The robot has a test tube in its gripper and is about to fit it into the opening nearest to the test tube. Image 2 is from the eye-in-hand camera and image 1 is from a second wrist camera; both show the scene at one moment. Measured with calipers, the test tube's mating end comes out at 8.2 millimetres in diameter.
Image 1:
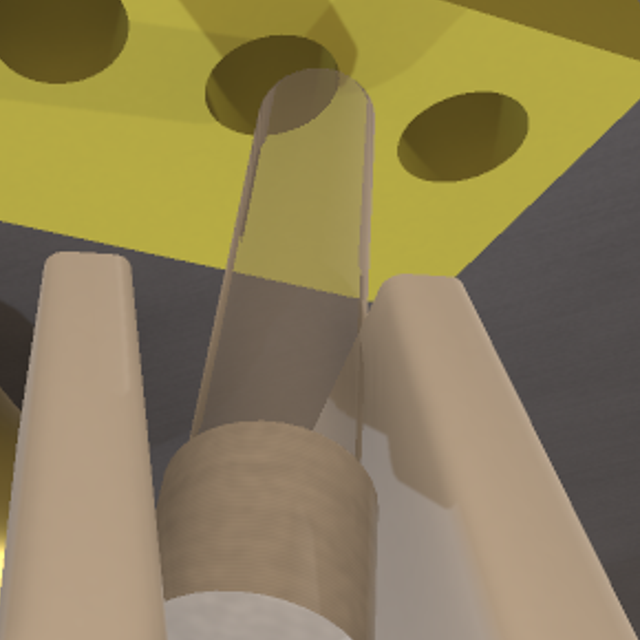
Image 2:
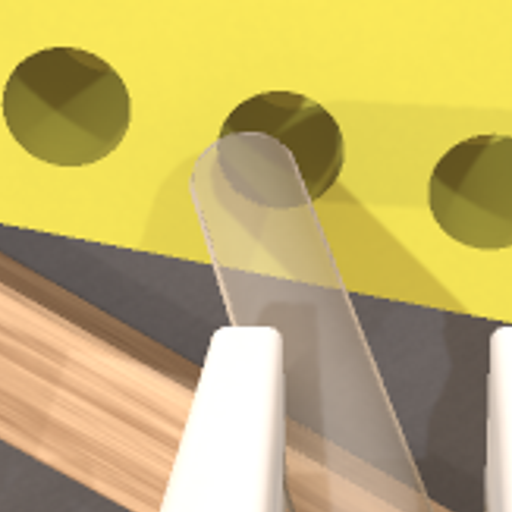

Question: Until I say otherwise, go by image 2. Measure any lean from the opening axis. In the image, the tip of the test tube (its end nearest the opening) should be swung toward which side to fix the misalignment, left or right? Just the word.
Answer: right
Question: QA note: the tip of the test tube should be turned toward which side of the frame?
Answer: Right
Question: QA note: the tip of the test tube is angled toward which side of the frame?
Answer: Left
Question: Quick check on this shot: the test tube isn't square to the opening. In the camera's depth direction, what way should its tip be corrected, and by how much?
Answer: Away from the camera, 12°
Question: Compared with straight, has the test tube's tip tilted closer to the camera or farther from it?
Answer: Closer to the camera.
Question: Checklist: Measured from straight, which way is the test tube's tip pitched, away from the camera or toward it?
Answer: The tip is pitched 12° toward the camera.
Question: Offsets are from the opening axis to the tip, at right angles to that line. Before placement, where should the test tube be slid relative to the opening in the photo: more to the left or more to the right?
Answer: It should be slid more to the right.
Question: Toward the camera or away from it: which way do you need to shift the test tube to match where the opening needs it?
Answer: Toward
